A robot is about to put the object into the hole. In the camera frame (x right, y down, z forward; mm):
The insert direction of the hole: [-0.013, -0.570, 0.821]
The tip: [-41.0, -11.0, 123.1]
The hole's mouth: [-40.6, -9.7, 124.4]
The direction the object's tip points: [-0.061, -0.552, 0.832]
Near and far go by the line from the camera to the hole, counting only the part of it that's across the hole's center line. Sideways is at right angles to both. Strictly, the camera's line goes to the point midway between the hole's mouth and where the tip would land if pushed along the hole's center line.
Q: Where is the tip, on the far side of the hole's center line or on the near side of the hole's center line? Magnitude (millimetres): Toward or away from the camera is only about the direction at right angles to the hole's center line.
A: Near side, 1.4 mm
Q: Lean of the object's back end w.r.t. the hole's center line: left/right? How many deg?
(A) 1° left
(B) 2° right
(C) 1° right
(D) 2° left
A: B
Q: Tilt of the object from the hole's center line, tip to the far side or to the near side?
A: Far side
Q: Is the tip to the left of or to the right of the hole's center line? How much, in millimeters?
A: Left, 1.3 mm
